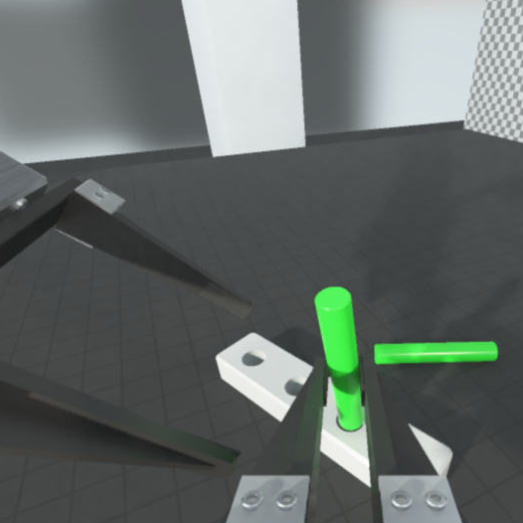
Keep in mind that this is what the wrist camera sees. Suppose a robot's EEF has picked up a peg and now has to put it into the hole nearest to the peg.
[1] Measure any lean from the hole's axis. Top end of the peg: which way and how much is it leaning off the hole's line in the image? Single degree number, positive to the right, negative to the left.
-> -5°
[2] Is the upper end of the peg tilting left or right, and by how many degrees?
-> Left, 5 degrees
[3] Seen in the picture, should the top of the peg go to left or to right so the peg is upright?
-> right
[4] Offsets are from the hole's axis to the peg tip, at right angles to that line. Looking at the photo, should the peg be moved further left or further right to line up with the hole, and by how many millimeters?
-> Further left, 0.9 mm
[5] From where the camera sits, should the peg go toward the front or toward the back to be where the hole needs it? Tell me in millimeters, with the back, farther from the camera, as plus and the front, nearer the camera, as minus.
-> +2.5 mm
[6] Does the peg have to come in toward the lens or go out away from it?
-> out
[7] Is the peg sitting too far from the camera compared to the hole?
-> No
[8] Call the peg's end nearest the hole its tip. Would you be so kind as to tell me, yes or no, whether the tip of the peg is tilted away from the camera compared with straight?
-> Yes
